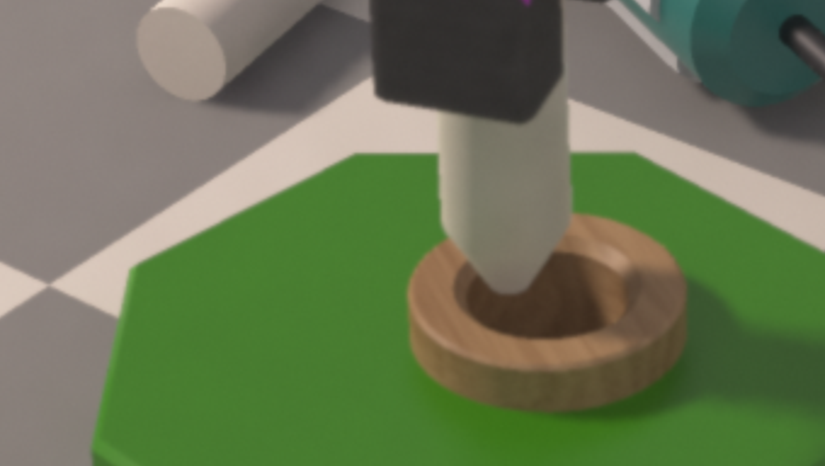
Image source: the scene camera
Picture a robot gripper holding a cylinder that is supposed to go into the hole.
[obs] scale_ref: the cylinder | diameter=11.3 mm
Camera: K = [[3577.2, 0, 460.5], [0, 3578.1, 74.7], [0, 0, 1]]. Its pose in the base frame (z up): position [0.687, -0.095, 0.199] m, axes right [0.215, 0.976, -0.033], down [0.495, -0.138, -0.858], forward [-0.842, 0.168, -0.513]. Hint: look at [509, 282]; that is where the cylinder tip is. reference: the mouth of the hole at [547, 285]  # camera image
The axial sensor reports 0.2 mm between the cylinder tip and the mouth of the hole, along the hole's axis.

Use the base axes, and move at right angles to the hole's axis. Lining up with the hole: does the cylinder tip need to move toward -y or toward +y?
+y

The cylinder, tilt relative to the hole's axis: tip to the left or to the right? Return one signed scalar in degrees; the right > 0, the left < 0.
0

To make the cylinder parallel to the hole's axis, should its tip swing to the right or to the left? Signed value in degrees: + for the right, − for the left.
0

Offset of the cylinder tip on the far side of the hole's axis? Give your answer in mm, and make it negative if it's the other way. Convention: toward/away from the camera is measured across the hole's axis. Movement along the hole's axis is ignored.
+0.4

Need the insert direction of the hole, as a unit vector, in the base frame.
[0.00, 0.00, -1.00]

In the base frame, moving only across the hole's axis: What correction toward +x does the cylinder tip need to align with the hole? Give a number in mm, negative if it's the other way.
+1.1

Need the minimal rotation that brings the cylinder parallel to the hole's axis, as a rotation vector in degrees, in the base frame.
[0, 0, 0]
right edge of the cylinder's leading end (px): [529, 282]
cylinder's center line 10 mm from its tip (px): [505, 187]
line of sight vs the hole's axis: 56 deg
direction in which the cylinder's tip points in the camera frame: [0.04, 0.86, 0.51]
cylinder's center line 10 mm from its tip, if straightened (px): [506, 187]
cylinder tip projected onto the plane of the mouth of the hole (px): [509, 284]
